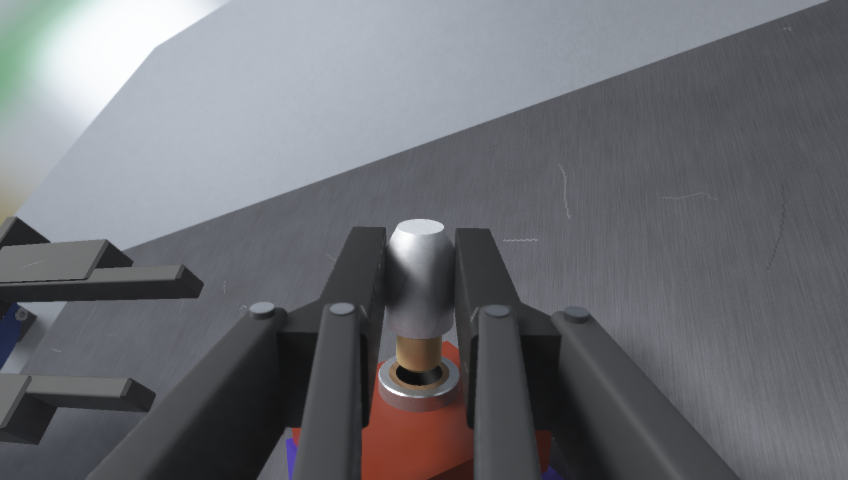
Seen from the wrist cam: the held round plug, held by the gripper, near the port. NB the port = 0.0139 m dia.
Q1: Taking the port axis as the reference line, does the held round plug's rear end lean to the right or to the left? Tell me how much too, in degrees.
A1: Left, 0.1°
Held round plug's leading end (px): (419, 364)
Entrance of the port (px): (419, 372)
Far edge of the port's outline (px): (419, 359)
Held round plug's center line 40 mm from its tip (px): (420, 236)
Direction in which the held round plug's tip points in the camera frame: [-0.01, 0.94, 0.35]
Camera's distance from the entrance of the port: 18.0 cm
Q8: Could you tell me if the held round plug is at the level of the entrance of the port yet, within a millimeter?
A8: No
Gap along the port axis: 2.9 mm
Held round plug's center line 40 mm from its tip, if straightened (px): (420, 236)
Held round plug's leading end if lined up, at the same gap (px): (419, 363)
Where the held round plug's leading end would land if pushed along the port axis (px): (419, 372)
